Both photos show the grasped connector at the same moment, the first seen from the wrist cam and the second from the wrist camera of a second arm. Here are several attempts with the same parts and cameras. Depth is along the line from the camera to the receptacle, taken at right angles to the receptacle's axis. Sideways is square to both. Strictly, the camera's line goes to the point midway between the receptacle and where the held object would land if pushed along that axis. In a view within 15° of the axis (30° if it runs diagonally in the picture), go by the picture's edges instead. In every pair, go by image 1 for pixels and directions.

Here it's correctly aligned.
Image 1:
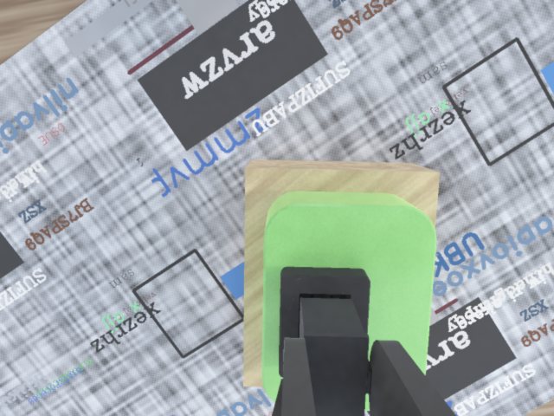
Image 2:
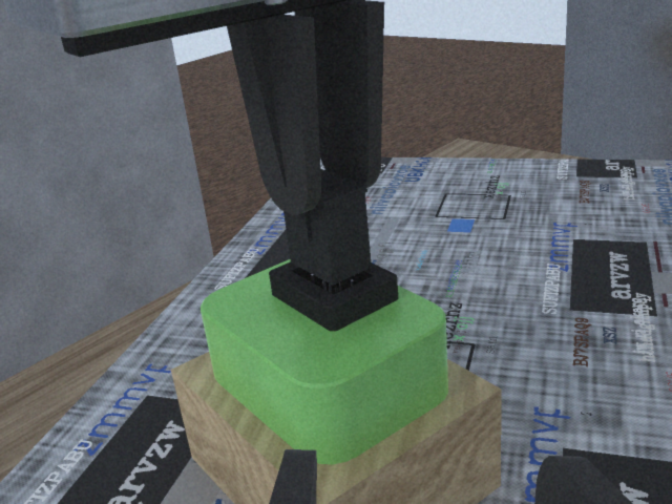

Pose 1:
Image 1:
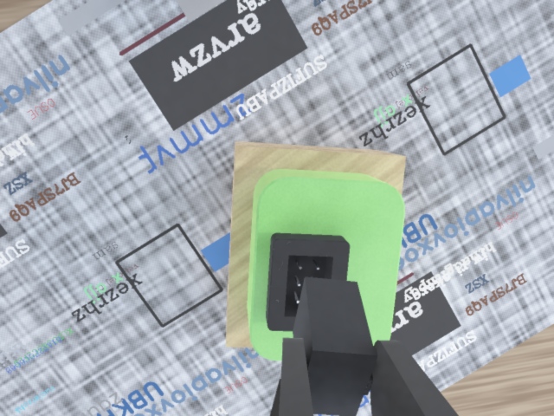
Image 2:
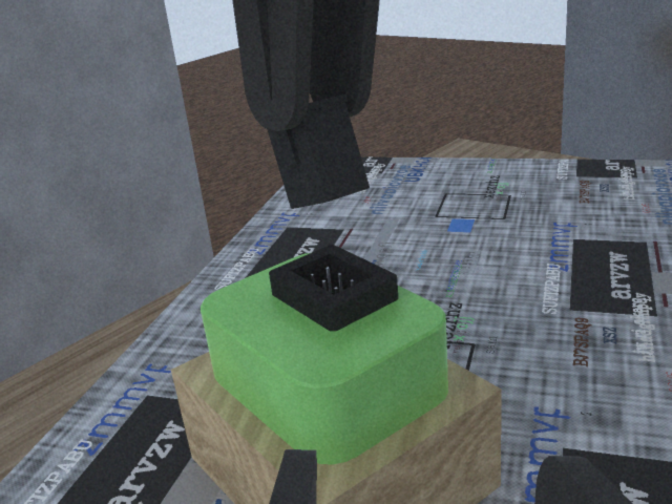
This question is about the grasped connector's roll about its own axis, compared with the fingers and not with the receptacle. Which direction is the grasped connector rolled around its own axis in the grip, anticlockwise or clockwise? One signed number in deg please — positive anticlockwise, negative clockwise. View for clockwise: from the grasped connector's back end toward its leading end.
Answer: -7

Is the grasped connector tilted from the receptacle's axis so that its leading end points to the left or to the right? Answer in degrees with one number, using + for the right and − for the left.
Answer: 12

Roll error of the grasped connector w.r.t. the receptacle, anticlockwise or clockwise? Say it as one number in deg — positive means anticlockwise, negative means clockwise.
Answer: -3

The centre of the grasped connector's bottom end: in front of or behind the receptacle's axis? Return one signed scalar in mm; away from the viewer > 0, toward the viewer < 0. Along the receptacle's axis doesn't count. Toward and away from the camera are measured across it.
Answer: -3

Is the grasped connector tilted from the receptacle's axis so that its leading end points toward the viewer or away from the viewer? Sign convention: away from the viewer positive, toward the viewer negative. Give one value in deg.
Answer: -18
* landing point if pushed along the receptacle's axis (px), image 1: (309, 277)

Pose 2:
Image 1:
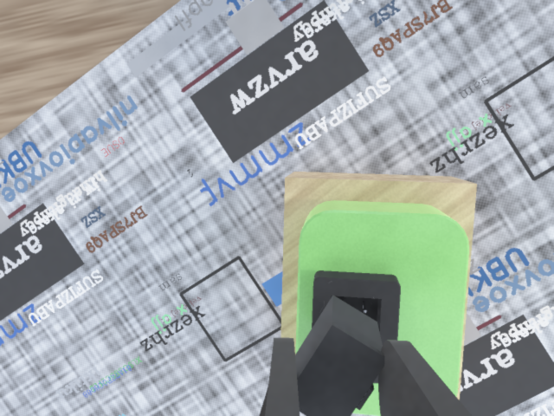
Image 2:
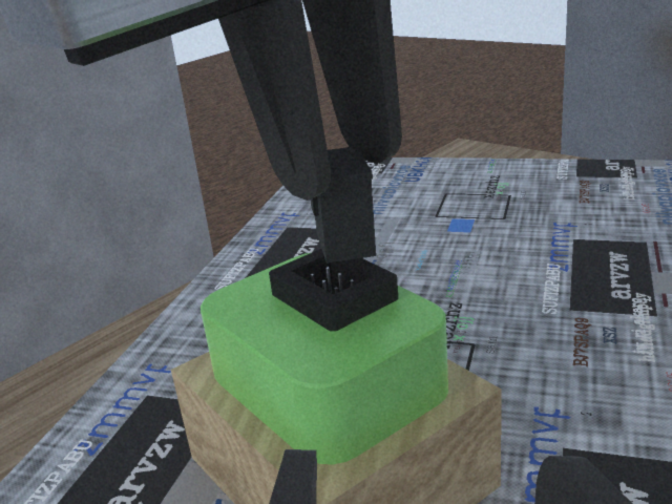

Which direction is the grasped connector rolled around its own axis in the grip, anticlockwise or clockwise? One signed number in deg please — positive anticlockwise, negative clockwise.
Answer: -29

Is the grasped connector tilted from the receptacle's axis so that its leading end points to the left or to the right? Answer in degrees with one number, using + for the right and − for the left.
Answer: 0

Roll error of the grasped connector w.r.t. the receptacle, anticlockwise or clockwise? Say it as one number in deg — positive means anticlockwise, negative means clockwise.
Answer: -29

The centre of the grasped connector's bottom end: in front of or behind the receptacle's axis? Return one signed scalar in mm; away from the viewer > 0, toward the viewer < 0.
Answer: -1

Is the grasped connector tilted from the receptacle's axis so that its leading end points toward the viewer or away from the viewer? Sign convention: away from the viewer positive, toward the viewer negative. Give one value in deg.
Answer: 1
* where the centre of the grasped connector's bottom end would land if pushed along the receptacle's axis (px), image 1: (335, 327)

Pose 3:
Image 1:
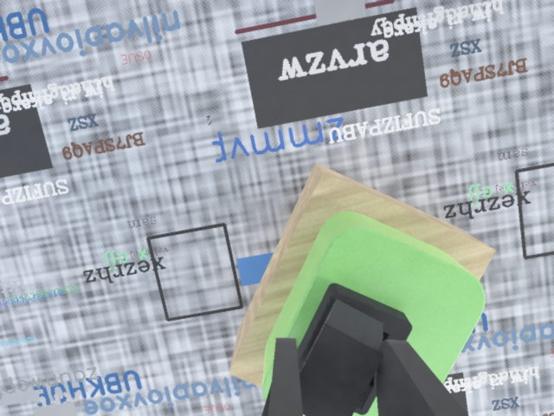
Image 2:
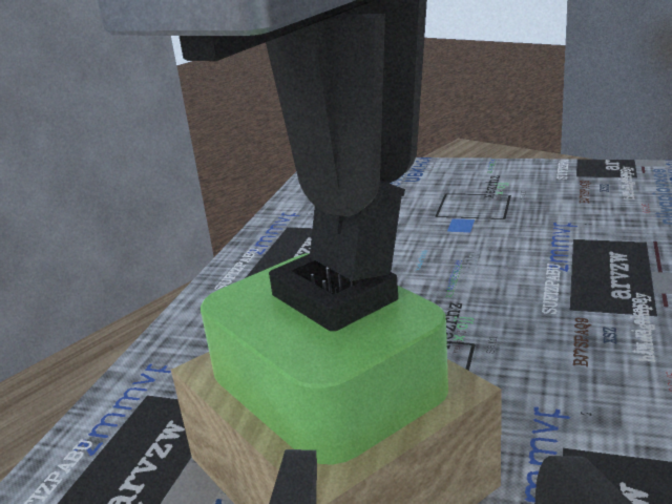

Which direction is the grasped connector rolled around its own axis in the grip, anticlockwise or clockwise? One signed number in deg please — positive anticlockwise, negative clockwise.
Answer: -24

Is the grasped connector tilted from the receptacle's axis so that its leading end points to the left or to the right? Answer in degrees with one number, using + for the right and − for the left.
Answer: 10

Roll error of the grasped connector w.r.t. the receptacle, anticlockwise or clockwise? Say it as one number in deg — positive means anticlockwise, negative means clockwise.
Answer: 0

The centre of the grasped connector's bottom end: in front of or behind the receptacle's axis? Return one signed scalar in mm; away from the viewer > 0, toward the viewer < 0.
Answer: -6

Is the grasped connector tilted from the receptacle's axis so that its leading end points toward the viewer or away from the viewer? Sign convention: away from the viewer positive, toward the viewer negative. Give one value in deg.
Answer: 10
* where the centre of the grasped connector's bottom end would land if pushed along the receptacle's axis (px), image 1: (342, 339)
